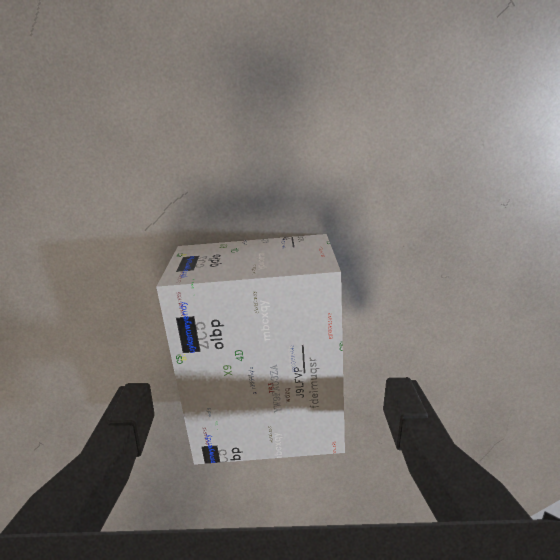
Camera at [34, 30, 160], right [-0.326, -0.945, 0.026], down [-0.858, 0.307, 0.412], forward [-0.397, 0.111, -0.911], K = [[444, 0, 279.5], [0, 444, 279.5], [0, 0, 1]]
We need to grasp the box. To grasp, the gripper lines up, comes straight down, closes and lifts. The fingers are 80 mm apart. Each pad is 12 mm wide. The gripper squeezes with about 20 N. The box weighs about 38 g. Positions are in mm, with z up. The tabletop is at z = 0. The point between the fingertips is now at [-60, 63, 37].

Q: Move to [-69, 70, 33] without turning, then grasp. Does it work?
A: Yes

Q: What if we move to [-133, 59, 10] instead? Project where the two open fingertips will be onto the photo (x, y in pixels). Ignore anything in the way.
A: [243, 477] and [414, 473]

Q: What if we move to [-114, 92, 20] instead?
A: [155, 485] and [339, 480]

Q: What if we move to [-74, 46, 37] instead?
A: [214, 416] and [439, 411]
